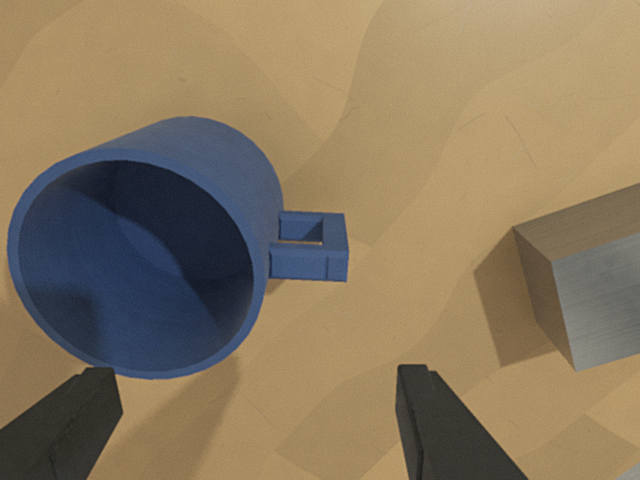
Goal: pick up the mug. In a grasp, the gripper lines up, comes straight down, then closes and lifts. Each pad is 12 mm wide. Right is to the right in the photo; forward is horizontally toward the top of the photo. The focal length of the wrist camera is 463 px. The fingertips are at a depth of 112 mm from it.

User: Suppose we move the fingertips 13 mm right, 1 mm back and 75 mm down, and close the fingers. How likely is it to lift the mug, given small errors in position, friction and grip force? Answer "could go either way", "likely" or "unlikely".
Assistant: likely

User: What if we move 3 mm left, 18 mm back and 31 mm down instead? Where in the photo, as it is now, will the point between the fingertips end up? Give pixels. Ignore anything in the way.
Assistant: (264, 369)

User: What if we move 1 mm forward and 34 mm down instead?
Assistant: (271, 312)

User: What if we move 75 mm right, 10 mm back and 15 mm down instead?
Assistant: (533, 384)

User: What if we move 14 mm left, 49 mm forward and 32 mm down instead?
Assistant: (212, 159)

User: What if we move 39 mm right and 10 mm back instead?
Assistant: (416, 422)

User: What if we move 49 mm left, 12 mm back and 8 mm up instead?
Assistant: (49, 452)

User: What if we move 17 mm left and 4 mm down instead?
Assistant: (189, 378)
